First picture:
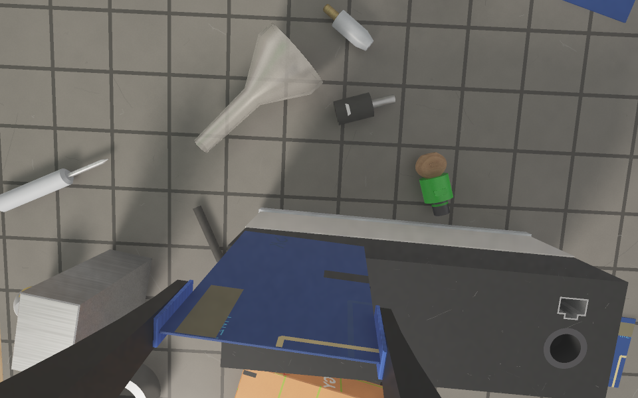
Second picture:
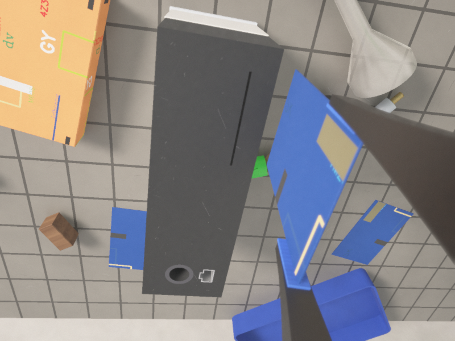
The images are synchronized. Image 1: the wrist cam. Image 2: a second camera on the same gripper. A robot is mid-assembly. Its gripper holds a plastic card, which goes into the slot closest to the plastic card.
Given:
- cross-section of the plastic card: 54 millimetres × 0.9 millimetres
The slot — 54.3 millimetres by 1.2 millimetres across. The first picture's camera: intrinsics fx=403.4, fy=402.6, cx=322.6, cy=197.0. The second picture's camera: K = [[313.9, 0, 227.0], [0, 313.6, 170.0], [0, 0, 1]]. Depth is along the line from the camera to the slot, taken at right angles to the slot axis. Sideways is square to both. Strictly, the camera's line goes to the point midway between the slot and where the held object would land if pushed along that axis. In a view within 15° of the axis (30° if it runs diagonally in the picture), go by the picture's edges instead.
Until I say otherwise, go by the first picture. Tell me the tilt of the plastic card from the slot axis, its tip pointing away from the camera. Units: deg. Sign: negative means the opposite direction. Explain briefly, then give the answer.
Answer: Tip at [304, 239]
50 mm back along its center line: [289, 285]
If it were straight, that would be at [295, 275]
The difference has a component of 11.6 px farther from the camera
At about 2.94 px/mm, that's 11.6 / 2.94 = 3.9 mm
Its rear end leans asin(3.9 / 50) = 4° that way, so its tip points closer to the camera
So: -4

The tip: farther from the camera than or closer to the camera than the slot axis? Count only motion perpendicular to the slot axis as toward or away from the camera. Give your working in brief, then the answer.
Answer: The first picture: tip at [304, 239], slot at [312, 282]
The second picture: tip at [280, 120], slot at [240, 122]
Let g be the gap along the axis, d the offset away from the first picture's camera, and s the offset to the right in the first picture
s ≈ -6.9 mm
In the first picture it looks -18.5 mm out along the axis: 0.33 g + 0.94 d + 0.05 s = -18.5
In the second picture it looks 5.4 mm out along the axis: 0.4 g - 0.47 d + 0.79 s = 5.4
Solving: g = 3.1 mm, d = -20.4 mm
So: Closer

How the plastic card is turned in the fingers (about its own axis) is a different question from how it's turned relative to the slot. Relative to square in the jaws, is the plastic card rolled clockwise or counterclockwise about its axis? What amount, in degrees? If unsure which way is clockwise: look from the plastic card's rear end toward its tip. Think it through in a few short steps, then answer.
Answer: Across its tip, its midline runs from [248, 231] to [360, 246]
Square in the fingers, that would run from [248, 231] to [360, 246]
So it's rolled about 0°
So: 0 deg

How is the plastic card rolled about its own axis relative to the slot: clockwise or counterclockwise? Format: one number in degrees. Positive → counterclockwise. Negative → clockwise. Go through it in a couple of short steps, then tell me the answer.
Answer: Across its tip, its midline runs from [248, 231] to [360, 246]
Matched to the slot, that would run from [247, 233] to [361, 245]
So it's rolled about 2° clockwise
So: -2

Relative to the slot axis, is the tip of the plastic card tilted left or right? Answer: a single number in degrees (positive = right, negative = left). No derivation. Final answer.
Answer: +2

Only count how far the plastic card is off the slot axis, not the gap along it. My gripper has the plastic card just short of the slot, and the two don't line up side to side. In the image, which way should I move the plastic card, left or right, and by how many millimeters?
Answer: Right, 6.9 mm

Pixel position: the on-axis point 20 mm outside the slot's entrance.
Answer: [310, 298]

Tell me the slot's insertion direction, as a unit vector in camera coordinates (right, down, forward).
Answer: [0.01, -0.13, 0.99]

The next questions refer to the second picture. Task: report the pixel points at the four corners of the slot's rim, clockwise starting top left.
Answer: [248, 73], [251, 73], [232, 164], [230, 163]

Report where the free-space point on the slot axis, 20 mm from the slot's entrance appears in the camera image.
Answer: [244, 138]

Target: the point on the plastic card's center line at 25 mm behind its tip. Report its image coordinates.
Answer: [289, 138]

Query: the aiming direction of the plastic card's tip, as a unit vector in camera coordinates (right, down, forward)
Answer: [-0.01, -0.48, 0.88]

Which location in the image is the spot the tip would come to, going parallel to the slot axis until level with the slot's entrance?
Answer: [279, 118]

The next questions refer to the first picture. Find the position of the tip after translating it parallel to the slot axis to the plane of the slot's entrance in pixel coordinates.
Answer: [304, 237]

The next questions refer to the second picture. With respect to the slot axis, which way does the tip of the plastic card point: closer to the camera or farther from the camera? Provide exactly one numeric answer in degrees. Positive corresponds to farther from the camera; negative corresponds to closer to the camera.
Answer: +4

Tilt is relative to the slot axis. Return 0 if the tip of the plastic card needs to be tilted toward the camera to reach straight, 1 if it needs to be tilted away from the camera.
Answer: 0
